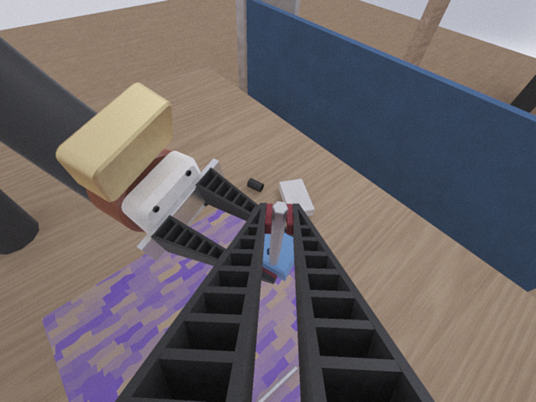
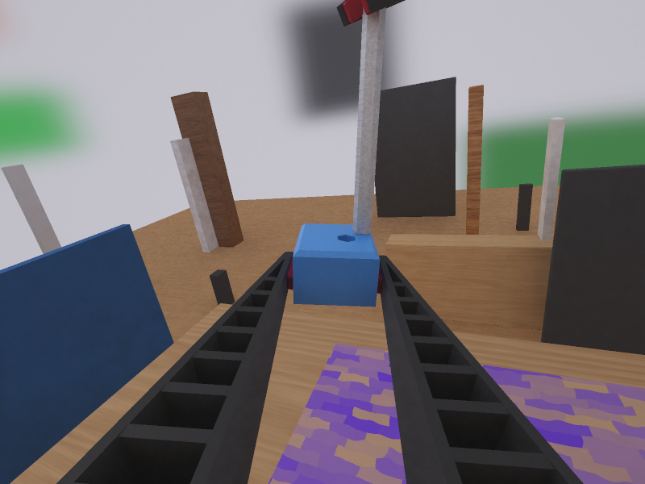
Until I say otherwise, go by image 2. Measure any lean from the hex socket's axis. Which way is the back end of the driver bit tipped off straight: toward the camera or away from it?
The back end is tipped away from the camera.

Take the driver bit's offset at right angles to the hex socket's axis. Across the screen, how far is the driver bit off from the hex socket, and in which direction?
4 mm to the right

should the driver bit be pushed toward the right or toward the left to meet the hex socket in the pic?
toward the left

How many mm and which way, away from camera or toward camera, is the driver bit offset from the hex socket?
4 mm away from the camera.

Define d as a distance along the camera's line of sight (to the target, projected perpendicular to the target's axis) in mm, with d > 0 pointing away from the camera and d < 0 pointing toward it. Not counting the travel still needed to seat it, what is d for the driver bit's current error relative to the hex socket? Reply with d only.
4

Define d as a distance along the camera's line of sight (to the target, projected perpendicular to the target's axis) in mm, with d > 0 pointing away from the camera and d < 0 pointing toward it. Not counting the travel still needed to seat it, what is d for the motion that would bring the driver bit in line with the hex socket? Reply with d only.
-4
